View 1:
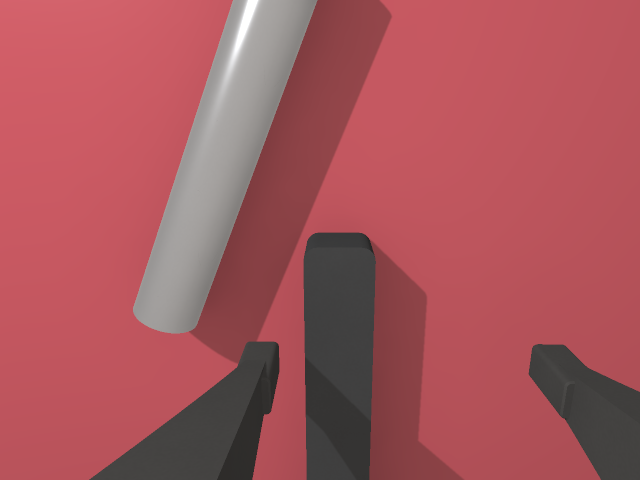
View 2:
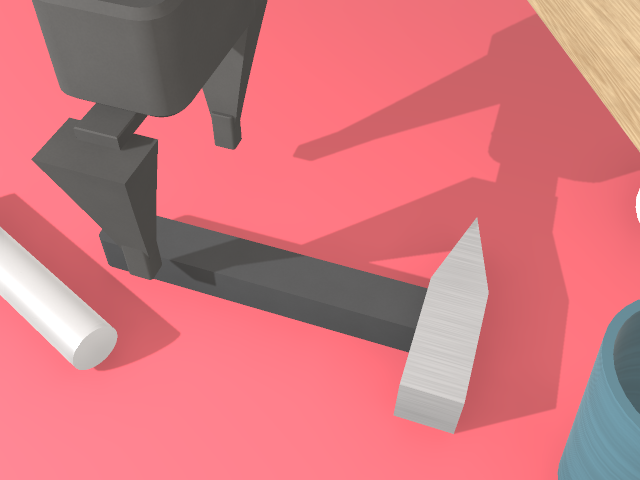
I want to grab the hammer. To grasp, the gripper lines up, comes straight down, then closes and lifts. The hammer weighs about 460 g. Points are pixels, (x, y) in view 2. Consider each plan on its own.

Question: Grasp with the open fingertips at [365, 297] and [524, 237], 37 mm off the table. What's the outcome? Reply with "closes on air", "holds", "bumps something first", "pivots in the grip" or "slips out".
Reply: closes on air

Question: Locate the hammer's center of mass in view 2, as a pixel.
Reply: [428, 325]

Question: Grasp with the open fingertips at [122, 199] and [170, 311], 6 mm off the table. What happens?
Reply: It swings in the fingers, since they grip too far from its center of mass.
